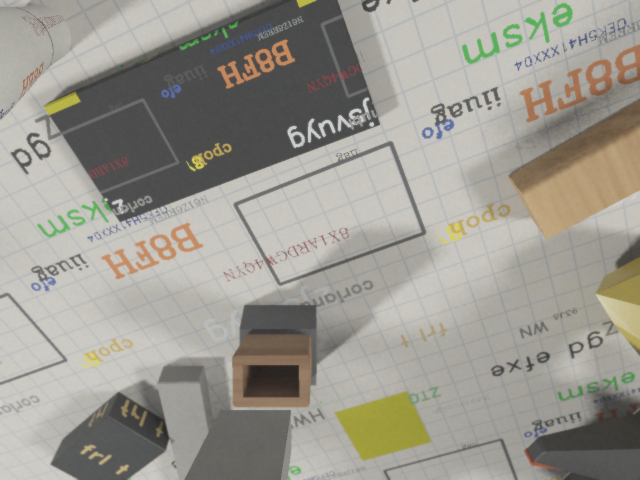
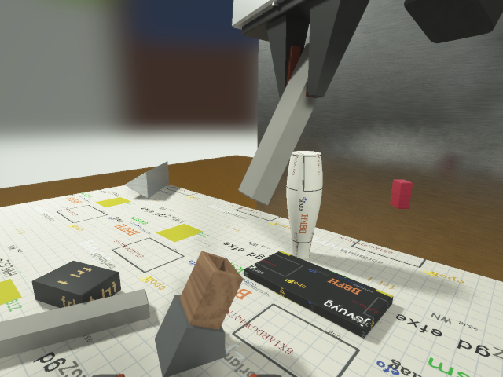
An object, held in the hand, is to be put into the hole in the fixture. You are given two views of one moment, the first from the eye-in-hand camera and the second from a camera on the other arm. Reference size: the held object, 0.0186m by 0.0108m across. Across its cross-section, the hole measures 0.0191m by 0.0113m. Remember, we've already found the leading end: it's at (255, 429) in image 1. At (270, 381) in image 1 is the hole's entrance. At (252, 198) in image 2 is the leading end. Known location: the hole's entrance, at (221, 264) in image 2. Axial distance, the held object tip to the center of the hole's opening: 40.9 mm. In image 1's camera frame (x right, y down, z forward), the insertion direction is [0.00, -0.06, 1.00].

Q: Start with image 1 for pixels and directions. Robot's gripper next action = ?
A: It's lined up and straight, so push it straight in.
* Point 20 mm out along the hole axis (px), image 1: (264, 401)
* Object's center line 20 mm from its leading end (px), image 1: (245, 464)
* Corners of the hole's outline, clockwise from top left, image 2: (207, 254), (224, 259), (236, 274), (218, 269)
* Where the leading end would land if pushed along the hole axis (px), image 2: (221, 264)
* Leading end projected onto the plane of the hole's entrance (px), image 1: (270, 381)
